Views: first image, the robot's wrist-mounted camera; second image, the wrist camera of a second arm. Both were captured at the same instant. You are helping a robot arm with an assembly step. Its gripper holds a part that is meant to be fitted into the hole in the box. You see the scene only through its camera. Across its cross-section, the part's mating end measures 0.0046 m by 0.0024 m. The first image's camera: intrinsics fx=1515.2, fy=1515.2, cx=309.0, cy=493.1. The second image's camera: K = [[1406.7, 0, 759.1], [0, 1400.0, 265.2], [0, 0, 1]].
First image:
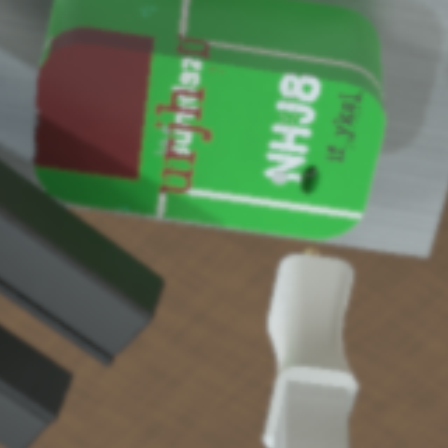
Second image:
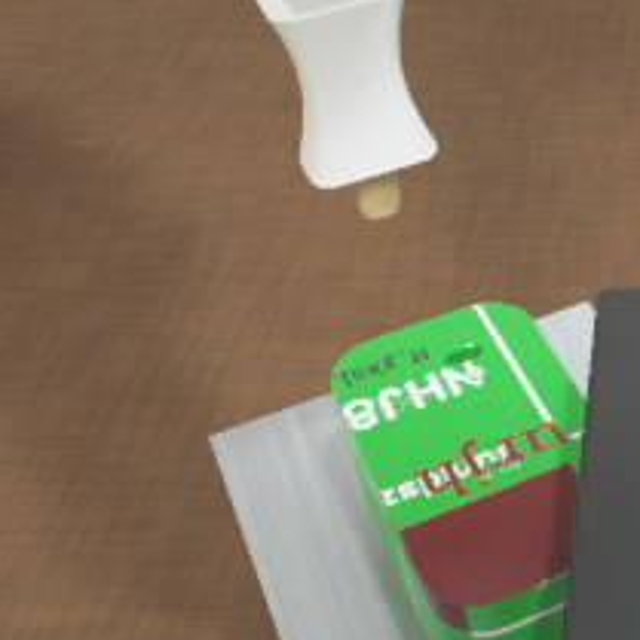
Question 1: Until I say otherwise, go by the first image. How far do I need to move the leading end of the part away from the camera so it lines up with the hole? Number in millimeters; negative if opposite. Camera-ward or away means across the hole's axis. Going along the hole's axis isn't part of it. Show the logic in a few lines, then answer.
The first image: tip at [310, 259], hole at [310, 180]
The second image: tip at [382, 212], hole at [463, 354]
Let g be the gap along the axis, d the offset away from the first image's camera, and s the offset to the right in the first image
s ≈ 0.0 mm
In the first image it looks 9.6 mm out along the axis: 0.58 g + 0.81 d = 9.6
In the second image it looks -5.5 mm across the axis (right is positive): 0.93 d - 0.38 s = -5.5
Solving: g = 24.8 mm, d = -5.9 mm
Final answer: 5.9
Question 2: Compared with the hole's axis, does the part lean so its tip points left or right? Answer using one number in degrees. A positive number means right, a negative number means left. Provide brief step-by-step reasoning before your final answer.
Tip at [310, 259]
30 mm back along its center line: [309, 429]
If it were straight, that would be at [310, 429]
The difference has a component of 0.4 px left
At about 9.04 px/mm, that's 0.4 / 9.04 = 0.0 mm
Its tail end leans asin(0.0 / 30) = 0° that way
Final answer: 0
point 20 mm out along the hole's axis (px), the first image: [310, 272]
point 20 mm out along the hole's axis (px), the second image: [437, 226]
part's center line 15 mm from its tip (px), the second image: [355, 97]
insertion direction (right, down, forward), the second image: [0.02, 0.78, 0.63]
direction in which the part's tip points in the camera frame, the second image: [0.02, 0.78, 0.63]
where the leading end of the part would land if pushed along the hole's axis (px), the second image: [421, 375]
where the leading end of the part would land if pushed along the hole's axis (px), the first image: [310, 144]
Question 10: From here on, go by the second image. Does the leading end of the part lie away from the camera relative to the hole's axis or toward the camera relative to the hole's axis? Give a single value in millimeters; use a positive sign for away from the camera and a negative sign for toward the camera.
-2.1
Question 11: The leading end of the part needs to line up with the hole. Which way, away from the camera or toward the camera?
away
